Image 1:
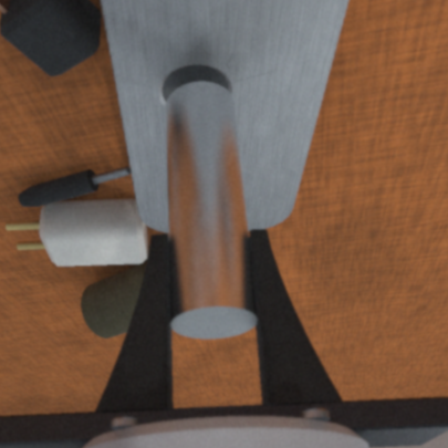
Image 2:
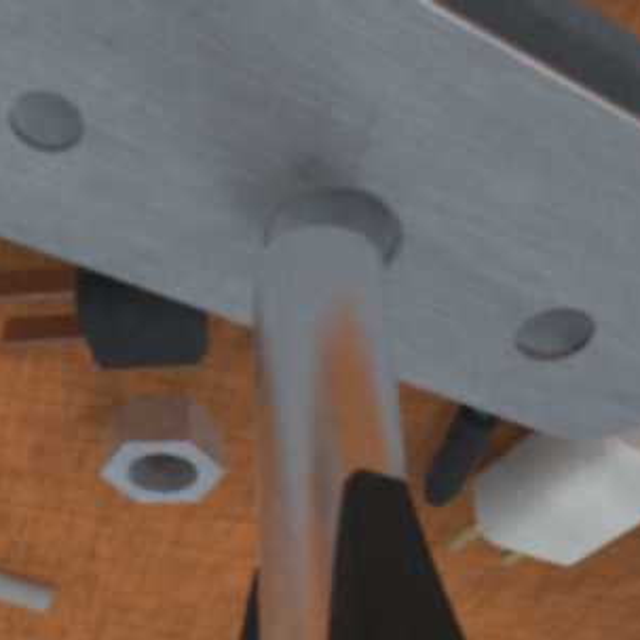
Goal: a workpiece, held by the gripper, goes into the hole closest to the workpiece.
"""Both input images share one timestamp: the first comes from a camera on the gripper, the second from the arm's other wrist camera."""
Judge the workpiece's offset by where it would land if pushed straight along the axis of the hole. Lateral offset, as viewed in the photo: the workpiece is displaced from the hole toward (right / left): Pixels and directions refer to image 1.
Right
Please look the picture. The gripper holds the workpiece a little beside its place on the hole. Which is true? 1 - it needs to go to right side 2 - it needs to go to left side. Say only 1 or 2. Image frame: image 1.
2
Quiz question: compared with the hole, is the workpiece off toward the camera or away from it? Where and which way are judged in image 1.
Toward it
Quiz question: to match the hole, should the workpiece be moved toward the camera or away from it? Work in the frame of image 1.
Away from it
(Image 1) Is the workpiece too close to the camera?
Yes.
